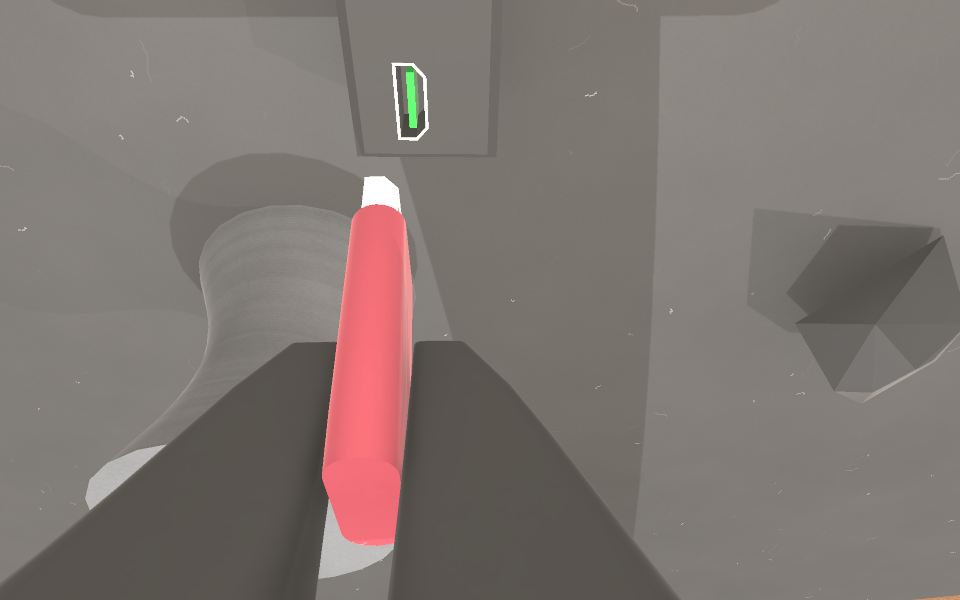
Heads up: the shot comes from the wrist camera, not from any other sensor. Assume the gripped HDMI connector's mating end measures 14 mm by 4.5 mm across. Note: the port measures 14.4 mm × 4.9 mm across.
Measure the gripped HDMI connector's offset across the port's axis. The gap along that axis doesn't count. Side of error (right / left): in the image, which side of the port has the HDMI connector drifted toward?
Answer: Left
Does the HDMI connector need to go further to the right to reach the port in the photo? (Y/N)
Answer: Y
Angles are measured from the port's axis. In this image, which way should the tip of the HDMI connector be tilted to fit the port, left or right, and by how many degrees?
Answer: Right, 2.9 degrees
